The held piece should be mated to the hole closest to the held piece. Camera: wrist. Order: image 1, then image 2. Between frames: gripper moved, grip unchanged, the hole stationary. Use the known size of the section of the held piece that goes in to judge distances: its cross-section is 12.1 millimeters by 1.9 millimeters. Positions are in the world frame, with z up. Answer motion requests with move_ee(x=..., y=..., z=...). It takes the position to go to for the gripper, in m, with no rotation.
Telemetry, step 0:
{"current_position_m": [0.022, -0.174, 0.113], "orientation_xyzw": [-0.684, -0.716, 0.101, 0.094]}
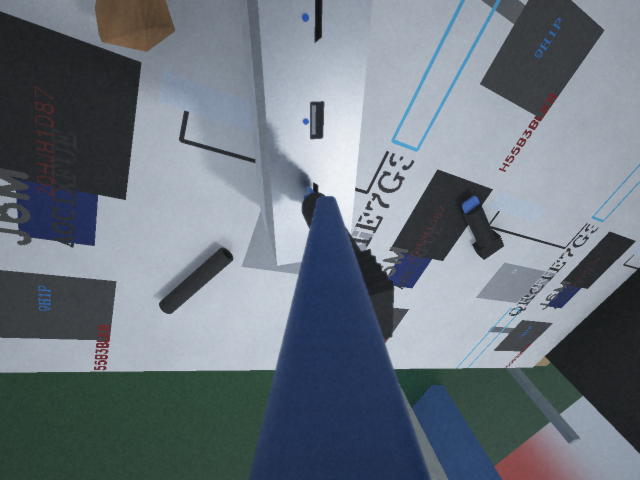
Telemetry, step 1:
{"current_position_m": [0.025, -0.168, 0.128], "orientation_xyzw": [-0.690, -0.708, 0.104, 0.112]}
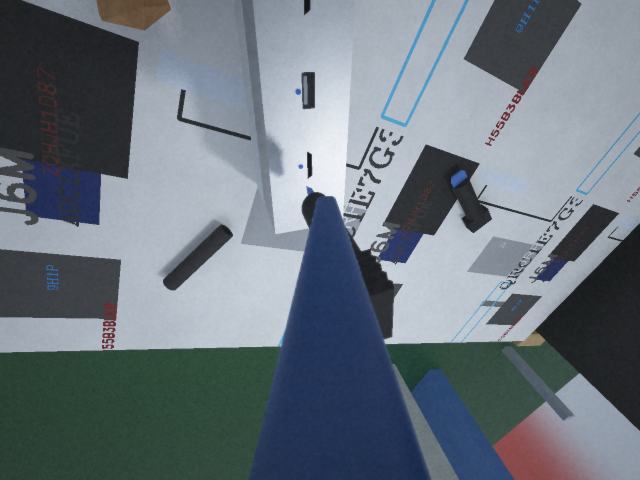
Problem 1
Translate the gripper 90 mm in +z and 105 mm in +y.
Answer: move_ee(x=0.025, y=-0.063, z=0.218)
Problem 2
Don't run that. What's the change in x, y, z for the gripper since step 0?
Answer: [0.003, 0.006, 0.015]
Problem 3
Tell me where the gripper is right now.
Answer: [0.025, -0.168, 0.128]
